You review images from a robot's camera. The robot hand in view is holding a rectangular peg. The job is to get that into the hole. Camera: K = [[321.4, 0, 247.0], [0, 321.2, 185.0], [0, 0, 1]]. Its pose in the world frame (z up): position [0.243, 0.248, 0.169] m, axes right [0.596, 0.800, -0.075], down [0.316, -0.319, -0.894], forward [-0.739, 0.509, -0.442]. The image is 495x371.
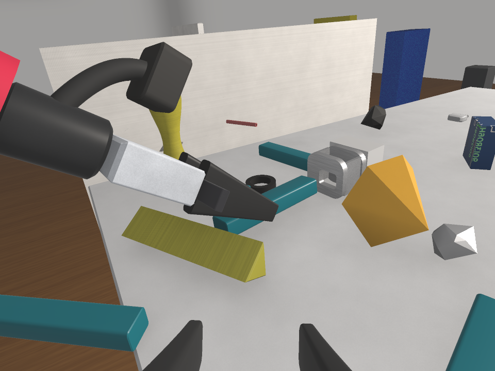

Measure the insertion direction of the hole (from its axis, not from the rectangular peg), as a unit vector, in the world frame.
[0.00, 1.00, 0.00]
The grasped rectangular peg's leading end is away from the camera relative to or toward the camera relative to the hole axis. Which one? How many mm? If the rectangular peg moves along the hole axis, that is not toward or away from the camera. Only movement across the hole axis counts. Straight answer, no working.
Away, 6 mm
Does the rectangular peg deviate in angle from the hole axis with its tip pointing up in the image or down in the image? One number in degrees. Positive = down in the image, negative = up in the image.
-2
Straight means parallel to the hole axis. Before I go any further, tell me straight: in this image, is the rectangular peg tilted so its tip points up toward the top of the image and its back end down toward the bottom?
Yes
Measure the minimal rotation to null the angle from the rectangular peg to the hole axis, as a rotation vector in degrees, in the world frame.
[0, 0, -3]
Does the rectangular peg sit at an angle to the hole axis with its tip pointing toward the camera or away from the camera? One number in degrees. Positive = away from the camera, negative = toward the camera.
2
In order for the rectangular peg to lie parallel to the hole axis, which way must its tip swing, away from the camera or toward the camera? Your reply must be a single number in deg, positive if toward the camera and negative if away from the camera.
2
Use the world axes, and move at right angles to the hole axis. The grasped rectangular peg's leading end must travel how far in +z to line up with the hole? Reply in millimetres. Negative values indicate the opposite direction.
1
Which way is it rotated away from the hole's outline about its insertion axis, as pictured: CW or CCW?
CCW
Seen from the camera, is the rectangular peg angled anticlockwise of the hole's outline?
Yes
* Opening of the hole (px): [327, 179]
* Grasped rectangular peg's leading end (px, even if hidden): [308, 184]
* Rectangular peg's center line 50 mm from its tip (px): [273, 201]
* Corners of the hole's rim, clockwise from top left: [319, 168], [336, 175], [335, 190], [318, 183]
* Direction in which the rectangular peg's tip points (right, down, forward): [0.77, -0.33, 0.54]
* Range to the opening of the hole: 34.6 cm
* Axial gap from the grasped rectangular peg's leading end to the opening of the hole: 20 mm
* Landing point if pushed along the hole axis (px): [322, 178]
